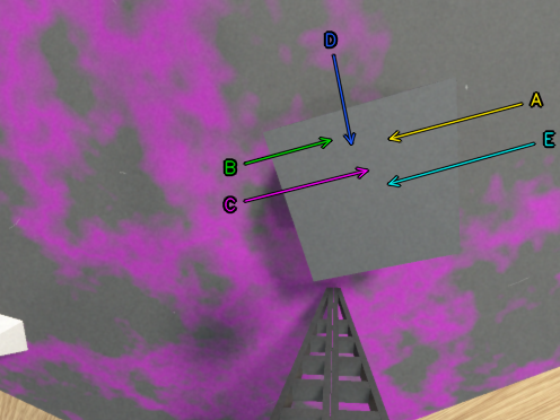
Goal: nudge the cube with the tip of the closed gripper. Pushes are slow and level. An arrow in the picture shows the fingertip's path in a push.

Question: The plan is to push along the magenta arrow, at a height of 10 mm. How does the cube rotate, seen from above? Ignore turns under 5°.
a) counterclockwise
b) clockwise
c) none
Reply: c
